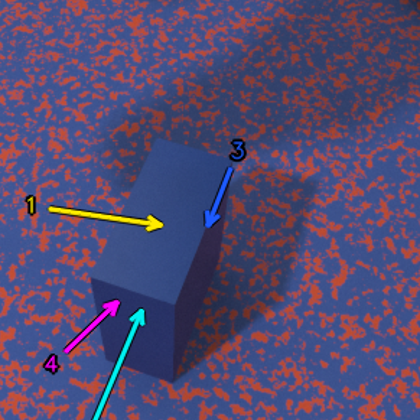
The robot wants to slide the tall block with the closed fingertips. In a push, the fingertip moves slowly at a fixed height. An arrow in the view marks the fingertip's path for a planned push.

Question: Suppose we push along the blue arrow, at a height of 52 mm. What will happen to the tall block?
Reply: It slides, and turns clockwise by about 15° (seen from above).
